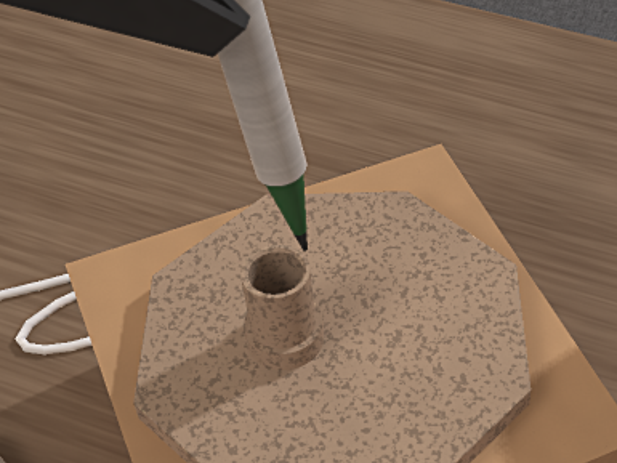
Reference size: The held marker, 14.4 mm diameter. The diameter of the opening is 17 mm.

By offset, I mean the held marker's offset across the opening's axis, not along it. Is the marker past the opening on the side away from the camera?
No
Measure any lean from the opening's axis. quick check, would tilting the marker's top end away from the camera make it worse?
yes
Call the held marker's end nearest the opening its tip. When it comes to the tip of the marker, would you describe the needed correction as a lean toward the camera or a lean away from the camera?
Away
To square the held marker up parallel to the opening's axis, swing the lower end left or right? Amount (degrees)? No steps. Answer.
Left, 7°
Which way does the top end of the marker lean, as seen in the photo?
Left
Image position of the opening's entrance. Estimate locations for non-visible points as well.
(275, 271)
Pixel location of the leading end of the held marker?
(305, 249)
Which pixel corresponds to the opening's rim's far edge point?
(272, 250)
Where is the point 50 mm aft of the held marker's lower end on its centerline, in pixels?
(266, 120)
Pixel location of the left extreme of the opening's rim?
(247, 274)
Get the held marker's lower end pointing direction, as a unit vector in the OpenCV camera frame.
[0.12, 0.69, 0.72]
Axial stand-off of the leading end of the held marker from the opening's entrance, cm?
1.1 cm
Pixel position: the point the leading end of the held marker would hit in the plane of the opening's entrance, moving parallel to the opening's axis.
(308, 273)
